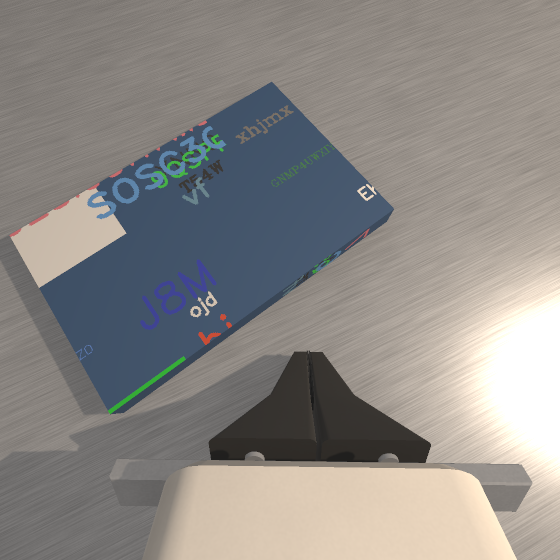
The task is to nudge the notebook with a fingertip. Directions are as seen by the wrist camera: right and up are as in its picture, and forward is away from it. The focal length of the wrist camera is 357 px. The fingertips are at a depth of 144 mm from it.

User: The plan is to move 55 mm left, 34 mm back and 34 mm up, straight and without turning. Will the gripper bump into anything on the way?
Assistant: No.
